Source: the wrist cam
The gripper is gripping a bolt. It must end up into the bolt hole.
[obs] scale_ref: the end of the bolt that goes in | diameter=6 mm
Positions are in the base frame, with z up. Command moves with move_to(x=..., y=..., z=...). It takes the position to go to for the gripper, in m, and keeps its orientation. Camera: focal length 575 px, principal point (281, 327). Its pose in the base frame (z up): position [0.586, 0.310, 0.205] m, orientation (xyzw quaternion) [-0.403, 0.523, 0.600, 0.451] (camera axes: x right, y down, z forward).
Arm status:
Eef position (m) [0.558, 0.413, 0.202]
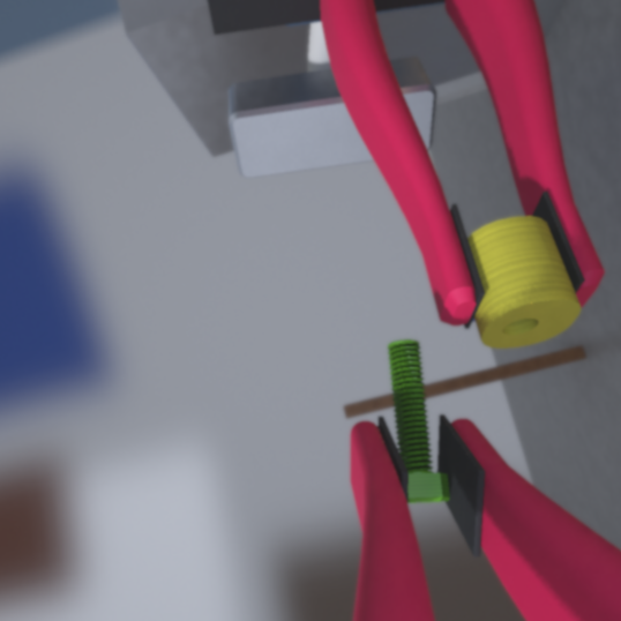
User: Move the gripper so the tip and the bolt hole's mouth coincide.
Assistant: move_to(x=0.555, y=0.418, z=0.180)
